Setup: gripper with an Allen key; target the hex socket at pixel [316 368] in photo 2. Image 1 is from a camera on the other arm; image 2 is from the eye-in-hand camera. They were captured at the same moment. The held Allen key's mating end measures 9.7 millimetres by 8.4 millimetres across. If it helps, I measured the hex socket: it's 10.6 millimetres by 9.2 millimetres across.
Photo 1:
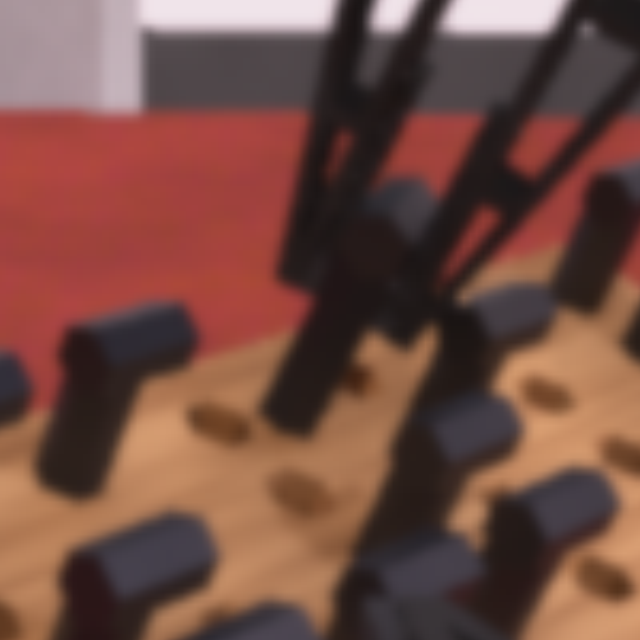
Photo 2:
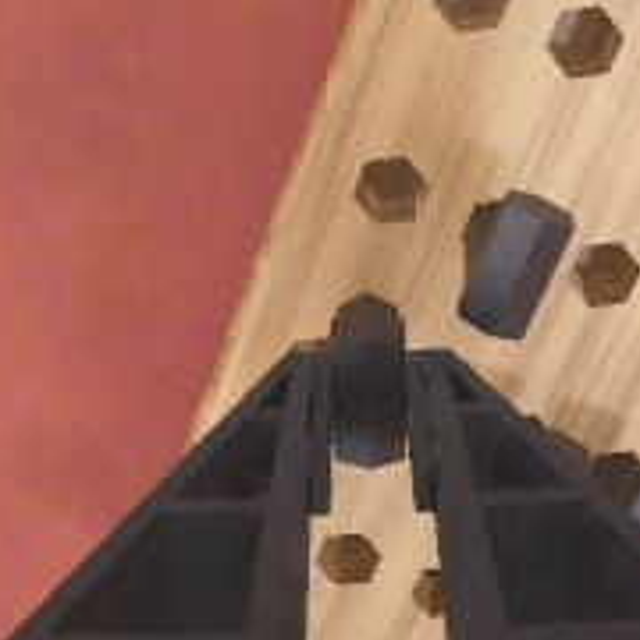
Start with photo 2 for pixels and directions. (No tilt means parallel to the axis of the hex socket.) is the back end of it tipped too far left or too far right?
right
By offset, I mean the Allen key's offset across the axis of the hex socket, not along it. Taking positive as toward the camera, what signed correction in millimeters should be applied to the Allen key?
-8.7 mm
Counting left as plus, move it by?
5.8 mm
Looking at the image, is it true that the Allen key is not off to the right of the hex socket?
No
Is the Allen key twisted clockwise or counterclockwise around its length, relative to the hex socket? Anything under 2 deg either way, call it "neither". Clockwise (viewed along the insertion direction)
Counterclockwise
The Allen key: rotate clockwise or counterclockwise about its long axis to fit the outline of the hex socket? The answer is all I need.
Clockwise
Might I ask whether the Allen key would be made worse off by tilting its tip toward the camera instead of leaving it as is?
No
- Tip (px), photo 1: (286, 421)
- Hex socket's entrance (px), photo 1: (218, 424)
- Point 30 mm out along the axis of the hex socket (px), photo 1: (291, 239)
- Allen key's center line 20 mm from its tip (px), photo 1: (348, 303)
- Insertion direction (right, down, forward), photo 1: [-0.27, 0.76, 0.60]
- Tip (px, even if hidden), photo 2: (367, 322)
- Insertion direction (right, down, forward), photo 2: [0.07, -0.37, 0.93]
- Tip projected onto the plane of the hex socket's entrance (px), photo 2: (367, 320)
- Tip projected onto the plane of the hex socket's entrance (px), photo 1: (285, 424)
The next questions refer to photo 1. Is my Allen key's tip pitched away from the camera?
No.
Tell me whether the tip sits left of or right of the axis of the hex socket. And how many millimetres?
8.4 mm right
